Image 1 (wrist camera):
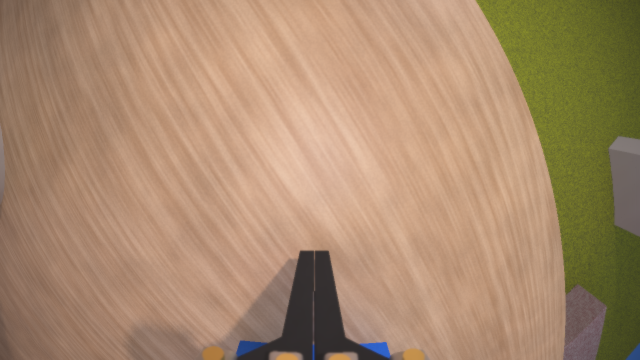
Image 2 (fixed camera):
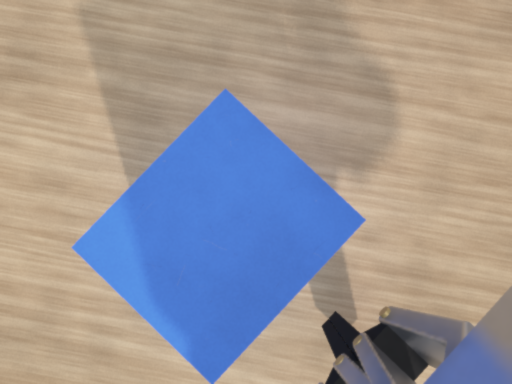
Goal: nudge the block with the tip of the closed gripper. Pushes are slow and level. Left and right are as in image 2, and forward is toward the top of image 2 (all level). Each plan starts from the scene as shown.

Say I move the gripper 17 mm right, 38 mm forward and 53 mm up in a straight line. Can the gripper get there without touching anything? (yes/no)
yes

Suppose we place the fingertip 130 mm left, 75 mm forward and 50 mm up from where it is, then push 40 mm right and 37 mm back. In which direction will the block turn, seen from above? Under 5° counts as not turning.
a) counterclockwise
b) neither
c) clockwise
a

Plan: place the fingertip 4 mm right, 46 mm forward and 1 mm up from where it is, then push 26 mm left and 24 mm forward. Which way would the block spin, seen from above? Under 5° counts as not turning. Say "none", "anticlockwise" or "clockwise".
anticlockwise

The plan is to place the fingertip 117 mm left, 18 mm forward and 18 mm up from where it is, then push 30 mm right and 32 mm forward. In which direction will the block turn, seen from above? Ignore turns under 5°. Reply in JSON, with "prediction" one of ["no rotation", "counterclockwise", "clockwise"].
{"prediction": "clockwise"}
